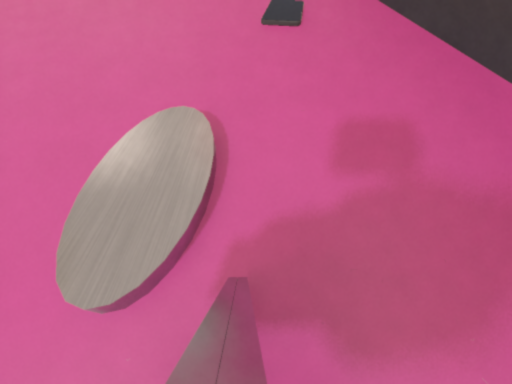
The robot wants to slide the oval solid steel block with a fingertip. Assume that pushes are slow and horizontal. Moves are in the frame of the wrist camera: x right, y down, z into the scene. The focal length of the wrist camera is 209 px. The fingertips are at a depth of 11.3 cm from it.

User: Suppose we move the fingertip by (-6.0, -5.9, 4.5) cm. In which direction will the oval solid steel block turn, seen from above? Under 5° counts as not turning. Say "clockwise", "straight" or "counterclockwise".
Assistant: straight

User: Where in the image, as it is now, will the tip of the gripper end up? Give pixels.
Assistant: (163, 182)
